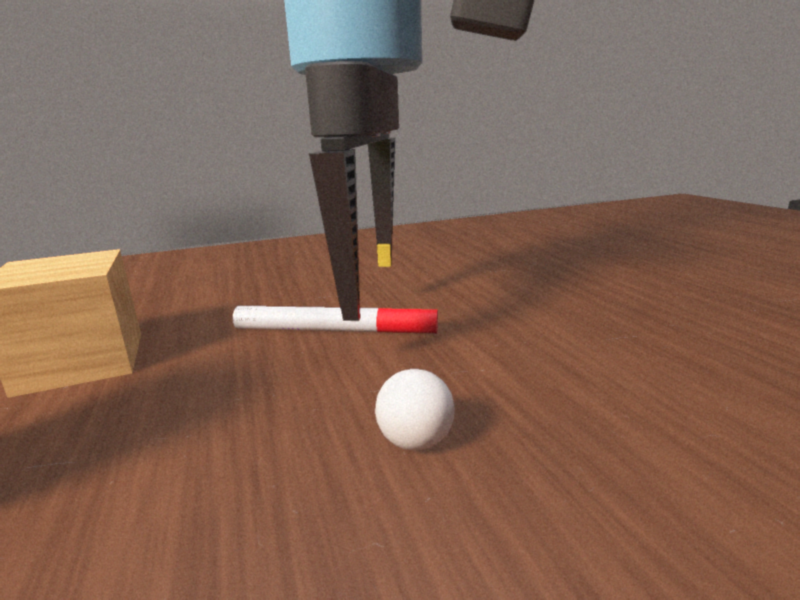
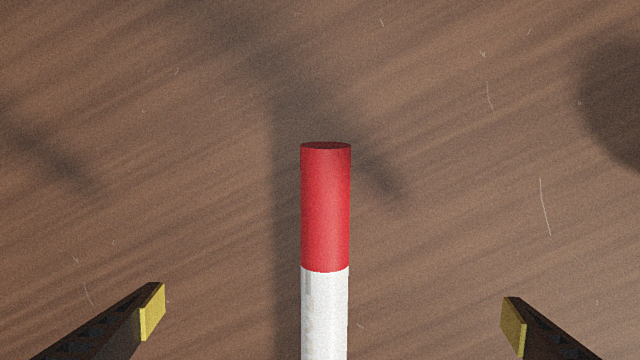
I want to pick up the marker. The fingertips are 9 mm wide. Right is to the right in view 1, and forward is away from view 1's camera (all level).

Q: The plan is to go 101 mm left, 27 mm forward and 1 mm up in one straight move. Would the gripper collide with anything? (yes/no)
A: no
